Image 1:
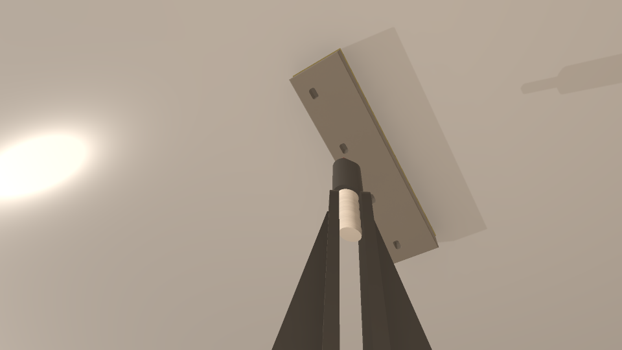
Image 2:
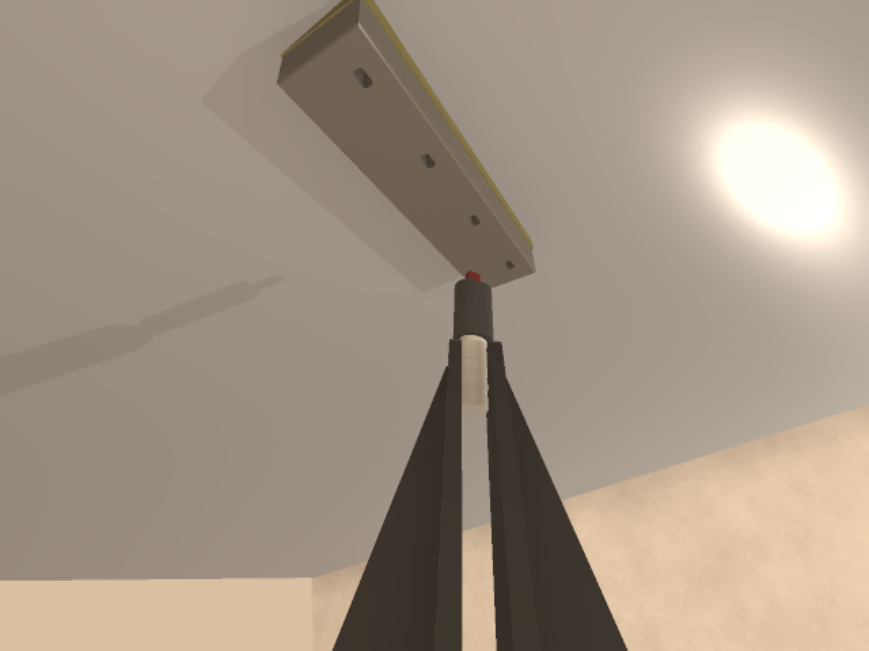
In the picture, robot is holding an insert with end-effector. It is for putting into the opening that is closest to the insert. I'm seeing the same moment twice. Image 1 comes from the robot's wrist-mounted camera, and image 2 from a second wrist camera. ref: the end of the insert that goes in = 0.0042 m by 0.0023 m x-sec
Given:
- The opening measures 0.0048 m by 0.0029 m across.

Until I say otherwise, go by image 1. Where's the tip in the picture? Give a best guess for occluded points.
(346, 161)

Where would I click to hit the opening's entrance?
(344, 148)

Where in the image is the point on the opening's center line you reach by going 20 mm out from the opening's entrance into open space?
(340, 164)

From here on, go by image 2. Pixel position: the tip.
(473, 274)

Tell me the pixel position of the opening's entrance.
(474, 220)

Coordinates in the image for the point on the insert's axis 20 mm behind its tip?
(473, 328)

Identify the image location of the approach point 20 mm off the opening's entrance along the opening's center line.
(480, 272)

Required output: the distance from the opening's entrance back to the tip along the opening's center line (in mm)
19.9 mm

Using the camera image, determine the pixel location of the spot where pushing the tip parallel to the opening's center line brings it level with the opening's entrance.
(467, 223)

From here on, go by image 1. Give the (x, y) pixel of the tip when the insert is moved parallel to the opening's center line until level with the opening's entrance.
(348, 146)

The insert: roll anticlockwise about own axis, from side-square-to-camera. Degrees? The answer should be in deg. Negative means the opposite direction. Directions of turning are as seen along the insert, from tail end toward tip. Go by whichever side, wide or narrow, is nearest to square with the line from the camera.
-31

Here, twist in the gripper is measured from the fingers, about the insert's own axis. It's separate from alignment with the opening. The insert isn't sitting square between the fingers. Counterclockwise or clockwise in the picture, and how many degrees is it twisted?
Clockwise, 24°

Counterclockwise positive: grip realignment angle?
+24°

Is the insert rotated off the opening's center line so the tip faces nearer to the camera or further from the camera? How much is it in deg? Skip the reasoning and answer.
nearer, 8°

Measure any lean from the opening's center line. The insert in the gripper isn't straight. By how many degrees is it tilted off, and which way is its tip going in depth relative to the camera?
8°, tip toward the camera

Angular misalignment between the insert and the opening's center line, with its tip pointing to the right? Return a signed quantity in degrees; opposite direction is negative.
-6

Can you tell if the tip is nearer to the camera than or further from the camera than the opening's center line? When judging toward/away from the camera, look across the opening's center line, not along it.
nearer

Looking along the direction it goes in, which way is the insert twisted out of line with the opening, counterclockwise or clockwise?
It's twisted 34° counterclockwise out of line.

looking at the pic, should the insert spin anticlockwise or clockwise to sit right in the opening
clockwise
